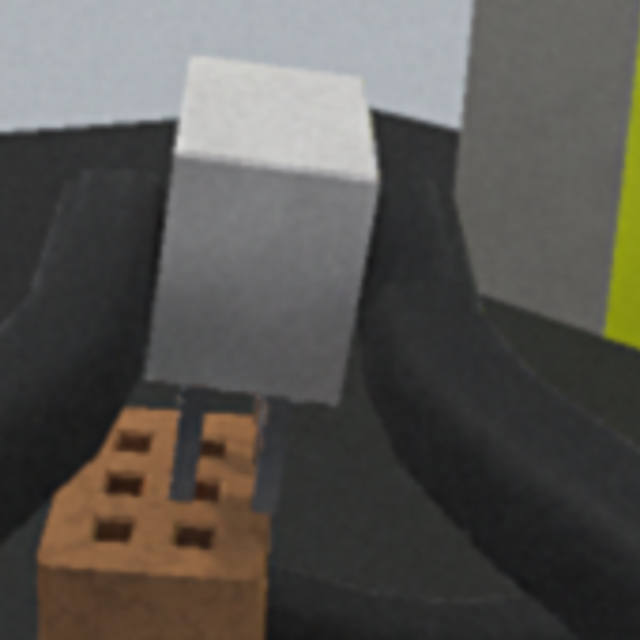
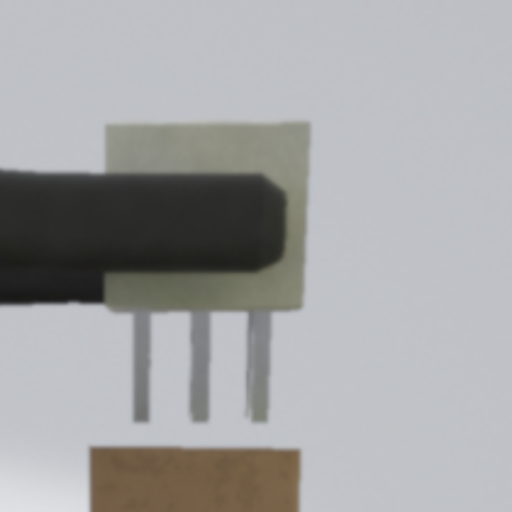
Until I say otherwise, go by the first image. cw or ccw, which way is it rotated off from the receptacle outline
ccw
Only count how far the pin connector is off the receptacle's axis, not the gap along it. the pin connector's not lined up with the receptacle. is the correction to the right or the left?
to the left
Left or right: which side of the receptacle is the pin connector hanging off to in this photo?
right
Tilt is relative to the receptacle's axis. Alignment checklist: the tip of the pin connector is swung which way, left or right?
left
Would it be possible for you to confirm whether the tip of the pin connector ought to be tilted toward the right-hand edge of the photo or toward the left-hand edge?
It ought to be tilted toward the right-hand edge.
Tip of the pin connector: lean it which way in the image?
Right
